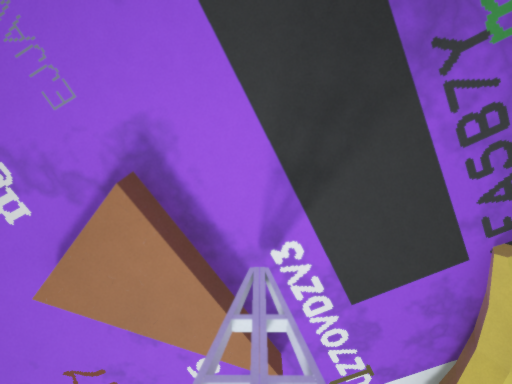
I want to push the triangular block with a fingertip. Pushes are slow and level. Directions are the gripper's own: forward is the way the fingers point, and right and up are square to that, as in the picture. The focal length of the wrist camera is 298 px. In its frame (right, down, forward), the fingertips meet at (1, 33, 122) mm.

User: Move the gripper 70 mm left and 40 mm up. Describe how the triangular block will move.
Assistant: It slides, and turns counterclockwise by about 20° (seen from above).
